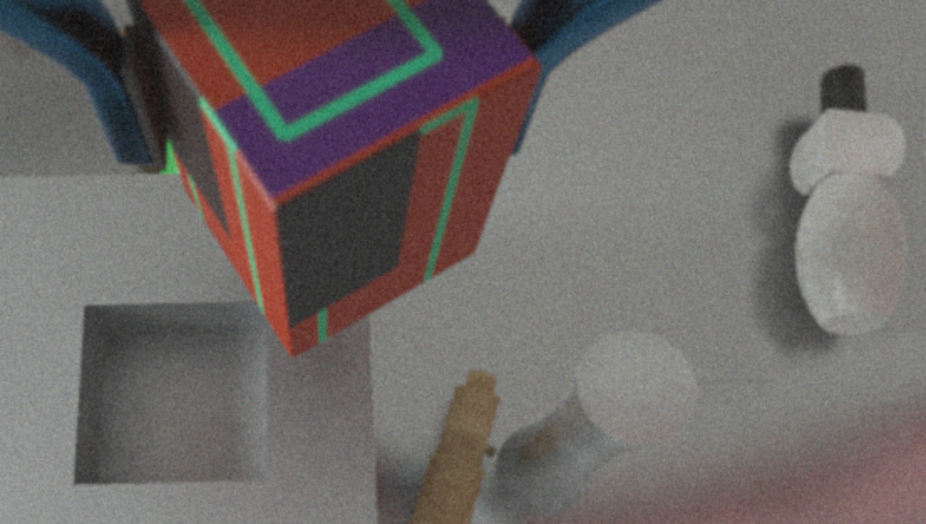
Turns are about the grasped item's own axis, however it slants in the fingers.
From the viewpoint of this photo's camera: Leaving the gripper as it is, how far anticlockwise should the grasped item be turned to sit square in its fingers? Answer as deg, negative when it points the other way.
-30.3

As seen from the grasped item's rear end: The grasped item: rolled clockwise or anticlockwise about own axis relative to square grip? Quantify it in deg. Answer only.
Anticlockwise, 30.3 degrees

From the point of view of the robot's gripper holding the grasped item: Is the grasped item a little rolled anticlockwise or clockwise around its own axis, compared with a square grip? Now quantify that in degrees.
Anticlockwise, 30.3 degrees

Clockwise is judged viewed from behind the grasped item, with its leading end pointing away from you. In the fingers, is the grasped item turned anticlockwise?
Yes
